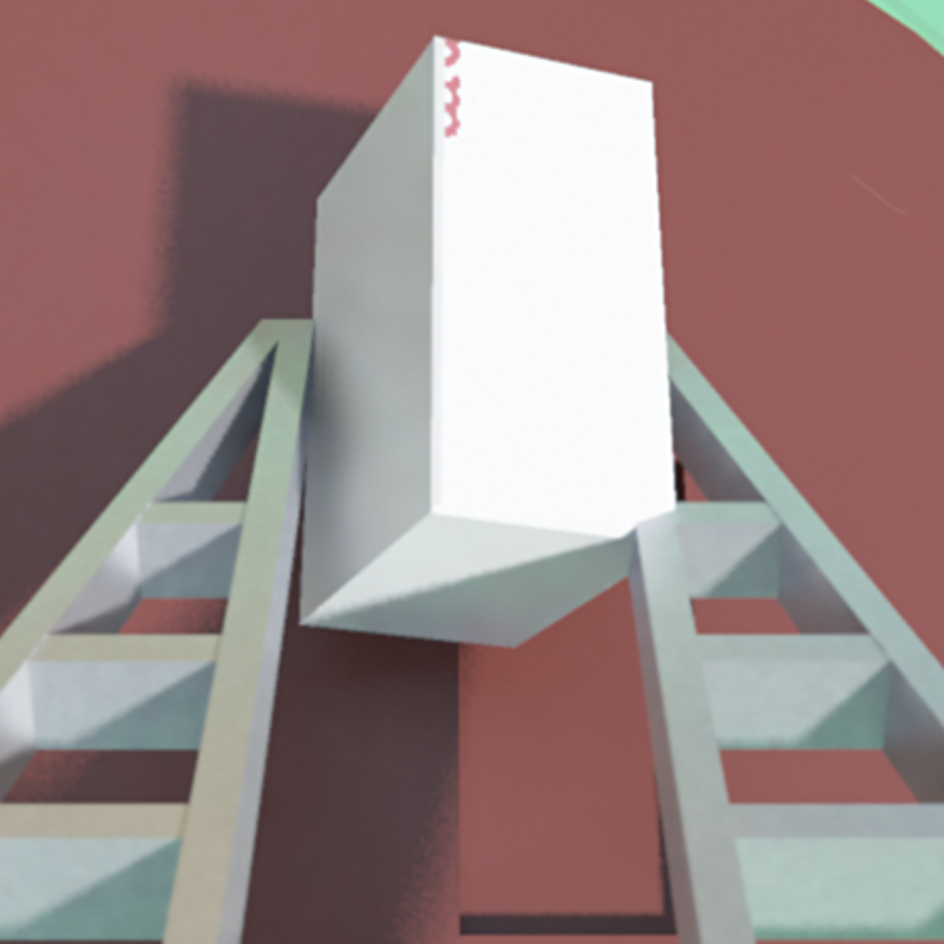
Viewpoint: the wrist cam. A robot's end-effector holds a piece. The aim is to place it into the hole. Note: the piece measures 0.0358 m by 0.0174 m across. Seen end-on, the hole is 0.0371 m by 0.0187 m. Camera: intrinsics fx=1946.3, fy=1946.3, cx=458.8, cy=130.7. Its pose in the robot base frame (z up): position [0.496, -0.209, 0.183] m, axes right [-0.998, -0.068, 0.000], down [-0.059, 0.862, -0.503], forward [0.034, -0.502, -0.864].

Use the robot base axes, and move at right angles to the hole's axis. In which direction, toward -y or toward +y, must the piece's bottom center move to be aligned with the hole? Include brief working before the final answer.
Move to the right ≈ 14.4 mm, along [-1.00, -0.01, 0.00]
Move further from the camera ≈ -18.9 mm, along [0.01, -1.00, 0.00]
y: 14.4 × -0.01 + -18.9 × -1.0 = 18.8 mm
Answer: +y
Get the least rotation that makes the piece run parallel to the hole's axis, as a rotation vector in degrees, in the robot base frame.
[-1, 22, 0]
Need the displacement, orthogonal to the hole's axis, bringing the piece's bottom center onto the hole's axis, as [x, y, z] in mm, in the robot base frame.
[-14.7, 18.7, 0.0]
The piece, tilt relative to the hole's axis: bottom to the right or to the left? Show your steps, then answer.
Bottom at (409, 416)
20 mm back along its center line: (507, 321)
If it were straight, that would be at (403, 312)
The difference has a component of 103.0 px to the right
At about 13.84 px/mm, that's 103.0 / 13.84 = 7.4 mm
Its top leans asin(7.4 / 20) = 22° that way, so its bottom points to the left
Answer: Left
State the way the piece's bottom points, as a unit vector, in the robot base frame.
[0.37, 0.02, -0.93]
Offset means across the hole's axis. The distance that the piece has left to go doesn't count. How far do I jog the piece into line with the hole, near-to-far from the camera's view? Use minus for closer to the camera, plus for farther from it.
-18.9 mm
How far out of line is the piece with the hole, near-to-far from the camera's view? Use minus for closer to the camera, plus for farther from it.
+18.9 mm
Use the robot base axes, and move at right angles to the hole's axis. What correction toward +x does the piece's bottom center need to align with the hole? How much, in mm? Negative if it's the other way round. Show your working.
Move to the right ≈ 14.4 mm, along [-1.00, -0.01, 0.00]
Move further from the camera ≈ -18.9 mm, along [0.01, -1.00, 0.00]
x: 14.4 × -1.0 + -18.9 × 0.01 = -14.6 mm
Answer: -14.6
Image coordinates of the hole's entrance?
(578, 682)
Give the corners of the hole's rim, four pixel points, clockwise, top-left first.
(459, 459), (683, 458), (713, 935), (459, 935)
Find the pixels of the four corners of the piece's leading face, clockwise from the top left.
(321, 208), (501, 241), (505, 641), (304, 619)
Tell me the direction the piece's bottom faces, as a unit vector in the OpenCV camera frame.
[-0.37, 0.46, 0.80]
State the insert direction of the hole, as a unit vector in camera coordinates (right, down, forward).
[0.00, 0.50, 0.86]
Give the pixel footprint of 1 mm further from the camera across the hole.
12.8
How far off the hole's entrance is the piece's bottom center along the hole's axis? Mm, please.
Unclear from nearly end-on: probably 0 to 10 mm. A look from the side would settle it.
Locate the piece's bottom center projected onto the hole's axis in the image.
(583, 660)
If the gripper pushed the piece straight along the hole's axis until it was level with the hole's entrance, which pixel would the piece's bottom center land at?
(411, 447)
